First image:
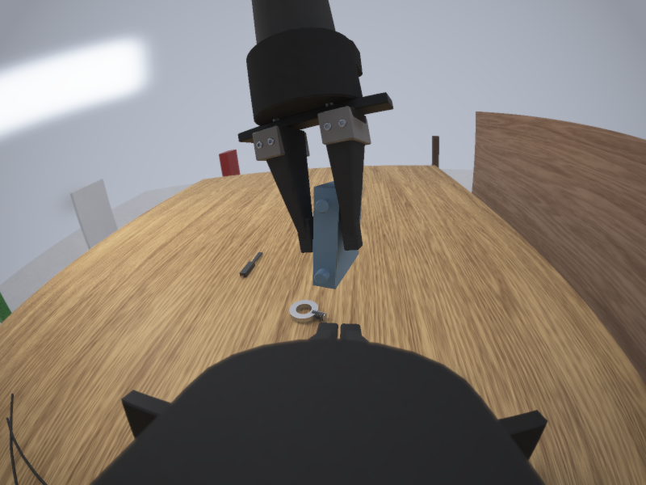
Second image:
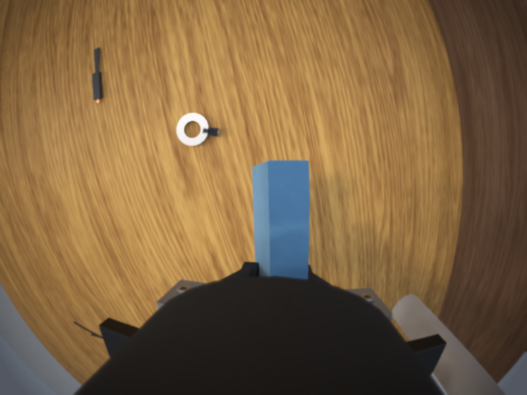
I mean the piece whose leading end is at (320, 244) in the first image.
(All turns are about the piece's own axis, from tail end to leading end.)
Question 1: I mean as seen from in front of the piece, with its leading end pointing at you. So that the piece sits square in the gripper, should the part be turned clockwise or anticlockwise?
Anticlockwise
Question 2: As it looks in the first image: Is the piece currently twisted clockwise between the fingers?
Yes
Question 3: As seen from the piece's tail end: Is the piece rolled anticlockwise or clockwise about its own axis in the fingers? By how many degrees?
Anticlockwise, 12.3°
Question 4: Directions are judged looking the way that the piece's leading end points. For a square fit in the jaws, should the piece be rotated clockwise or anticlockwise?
Clockwise
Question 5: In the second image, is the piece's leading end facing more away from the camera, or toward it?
Away
